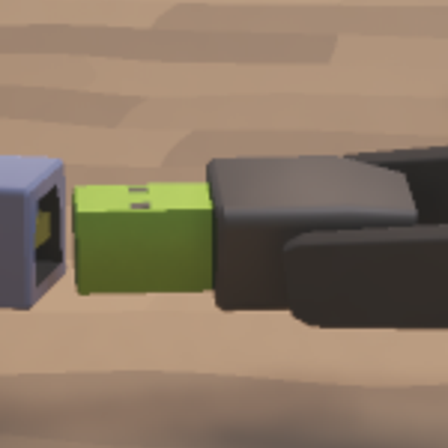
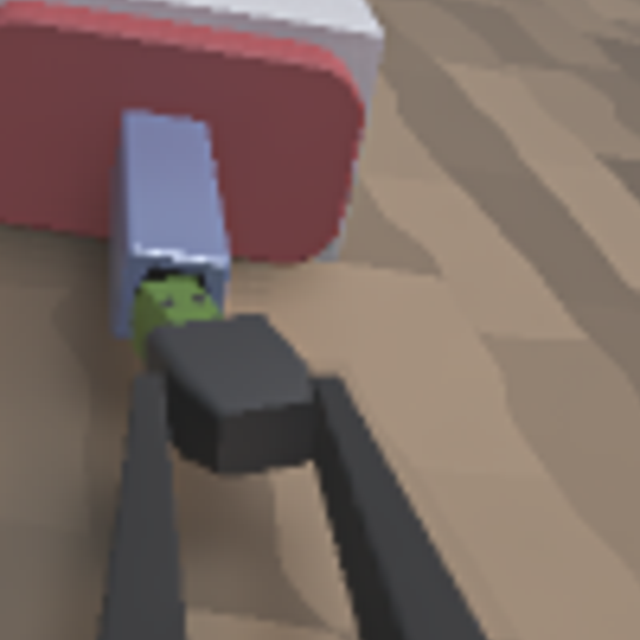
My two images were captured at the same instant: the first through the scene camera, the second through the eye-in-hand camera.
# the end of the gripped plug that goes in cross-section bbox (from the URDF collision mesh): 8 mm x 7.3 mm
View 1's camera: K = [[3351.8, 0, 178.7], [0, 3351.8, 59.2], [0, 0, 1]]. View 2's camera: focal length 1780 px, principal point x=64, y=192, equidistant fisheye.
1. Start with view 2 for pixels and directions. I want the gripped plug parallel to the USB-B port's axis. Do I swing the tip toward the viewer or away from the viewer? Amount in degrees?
Away, 5°
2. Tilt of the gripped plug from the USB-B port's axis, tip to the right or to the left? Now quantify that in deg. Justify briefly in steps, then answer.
Tip at x=164, y=309
20 mm back along its center line: x=232, y=394
If it were straight, that would be at x=170, y=390
The difference has a component of 60.9 px to the right
At about 10.11 px/mm, that's 60.9 / 10.11 = 6.0 mm
Its back end leans asin(6.0 / 20) = 17° that way, so its tip points to the left
Answer: Left, 17°
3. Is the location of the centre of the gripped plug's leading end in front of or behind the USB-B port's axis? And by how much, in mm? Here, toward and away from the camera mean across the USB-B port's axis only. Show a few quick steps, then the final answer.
View 2: tip at x=164, y=309, USB-B port at x=171, y=301
View 1: tip at x=73, y=237, USB-B port at x=48, y=233
Let g be the gap along the axis, d the offset away from view 2's camera, and s the offset to the right in view 2
s ≈ -0.8 mm
In view 2 it looks 0.8 mm out along the axis: 0.4 g + 0.92 d = 0.8
In view 1 it looks 2.2 mm out along the axis: 0.96 g + 0.14 d + 0.24 s = 2.2
Solving: g = 2.5 mm, d = -0.2 mm
Answer: In front, 0.2 mm
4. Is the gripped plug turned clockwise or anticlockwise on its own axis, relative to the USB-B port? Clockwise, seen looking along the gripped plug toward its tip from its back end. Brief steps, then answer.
Across its tip, its midline runs from x=130, y=313 to x=199, y=304
Matched to the USB-B port, that would run from x=130, y=308 to x=198, y=309
So it's rolled about 9° anticlockwise
Answer: Anticlockwise
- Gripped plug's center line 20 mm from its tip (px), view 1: x=302, y=231
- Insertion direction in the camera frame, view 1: [-0.97, -0.04, 0.24]
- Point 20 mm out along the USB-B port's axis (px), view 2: x=178, y=380
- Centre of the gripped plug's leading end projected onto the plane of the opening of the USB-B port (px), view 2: x=164, y=299
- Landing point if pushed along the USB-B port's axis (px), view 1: x=45, y=235
